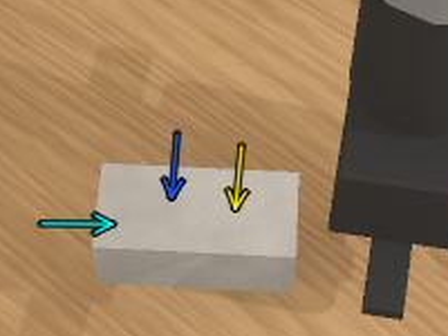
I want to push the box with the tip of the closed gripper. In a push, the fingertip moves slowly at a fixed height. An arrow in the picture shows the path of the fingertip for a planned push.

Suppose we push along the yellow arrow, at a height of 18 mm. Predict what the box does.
It slides, and turns clockwise by about 20° (seen from above).
